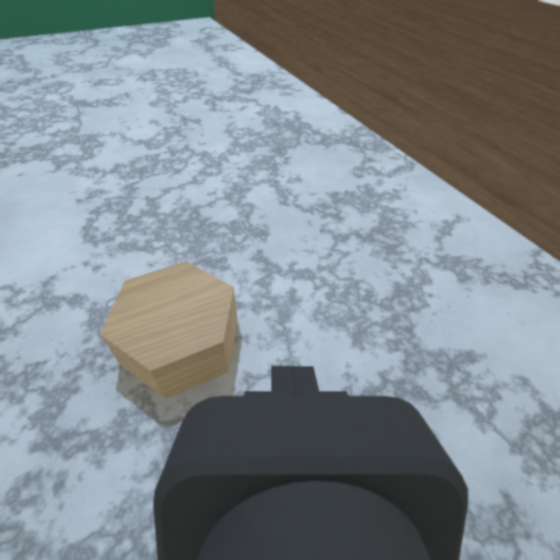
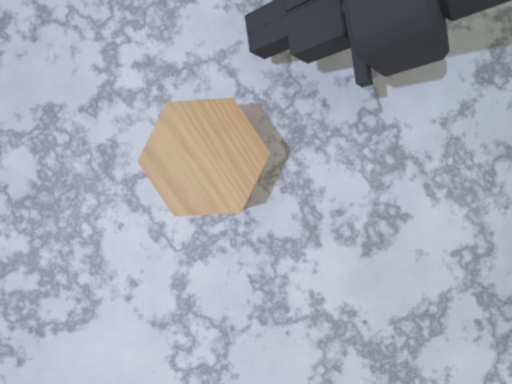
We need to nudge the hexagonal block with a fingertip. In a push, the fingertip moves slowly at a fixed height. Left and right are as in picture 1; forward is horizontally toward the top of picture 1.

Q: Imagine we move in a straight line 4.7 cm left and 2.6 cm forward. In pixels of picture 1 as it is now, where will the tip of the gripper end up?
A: (203, 333)

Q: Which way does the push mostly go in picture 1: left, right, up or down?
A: left

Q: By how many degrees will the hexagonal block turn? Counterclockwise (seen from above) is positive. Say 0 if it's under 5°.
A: 0
